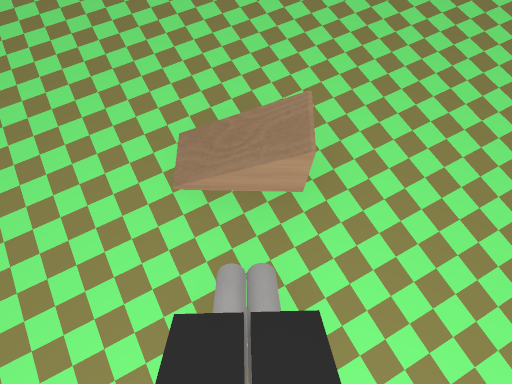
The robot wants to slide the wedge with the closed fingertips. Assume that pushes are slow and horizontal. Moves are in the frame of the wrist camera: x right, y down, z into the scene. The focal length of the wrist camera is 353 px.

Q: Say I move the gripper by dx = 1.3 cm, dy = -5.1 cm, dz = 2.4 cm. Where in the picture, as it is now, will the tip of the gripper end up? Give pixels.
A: (272, 164)

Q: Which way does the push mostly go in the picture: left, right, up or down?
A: up

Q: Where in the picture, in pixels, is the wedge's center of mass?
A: (257, 150)

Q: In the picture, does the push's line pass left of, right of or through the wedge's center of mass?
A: Right of it

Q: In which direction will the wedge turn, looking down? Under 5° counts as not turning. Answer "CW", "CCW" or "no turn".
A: CCW
